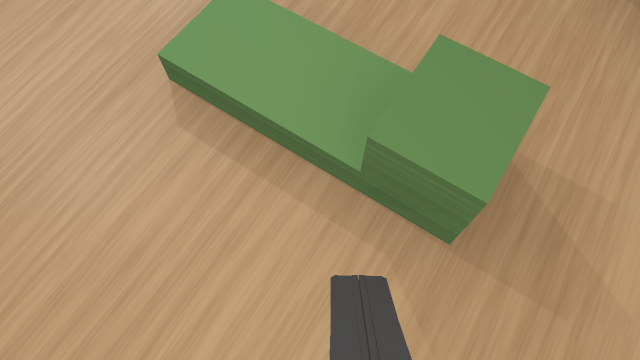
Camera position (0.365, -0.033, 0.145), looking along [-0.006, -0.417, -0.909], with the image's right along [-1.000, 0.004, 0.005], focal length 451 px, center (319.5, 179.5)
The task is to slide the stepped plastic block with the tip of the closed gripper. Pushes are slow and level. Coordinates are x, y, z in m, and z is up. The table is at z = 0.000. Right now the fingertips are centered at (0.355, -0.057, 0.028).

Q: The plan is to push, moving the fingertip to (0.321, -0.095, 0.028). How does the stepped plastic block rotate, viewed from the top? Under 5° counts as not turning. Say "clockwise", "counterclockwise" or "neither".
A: counterclockwise
